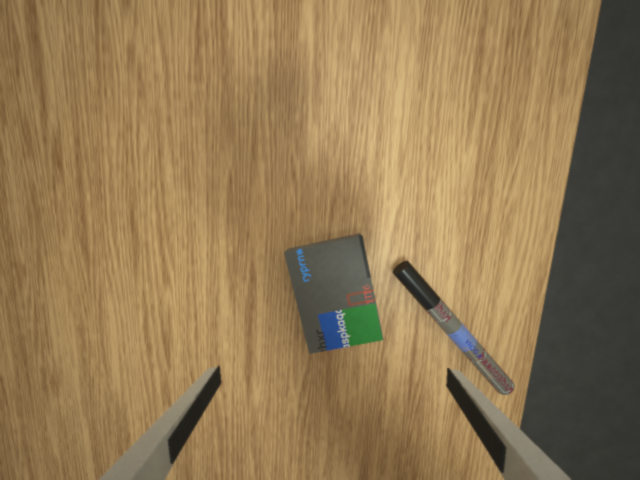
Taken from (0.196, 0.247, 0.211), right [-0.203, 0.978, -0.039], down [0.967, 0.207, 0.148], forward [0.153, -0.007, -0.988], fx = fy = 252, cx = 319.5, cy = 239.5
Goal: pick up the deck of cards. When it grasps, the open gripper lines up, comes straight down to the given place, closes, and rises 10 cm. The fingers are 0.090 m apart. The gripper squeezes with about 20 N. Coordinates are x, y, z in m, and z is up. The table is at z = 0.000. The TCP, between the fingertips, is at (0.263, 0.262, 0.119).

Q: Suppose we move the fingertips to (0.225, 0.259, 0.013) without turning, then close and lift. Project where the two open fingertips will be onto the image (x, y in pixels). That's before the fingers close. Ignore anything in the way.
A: (280, 242) and (394, 241)

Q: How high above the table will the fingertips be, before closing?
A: 0.013 m

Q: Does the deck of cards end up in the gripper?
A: No
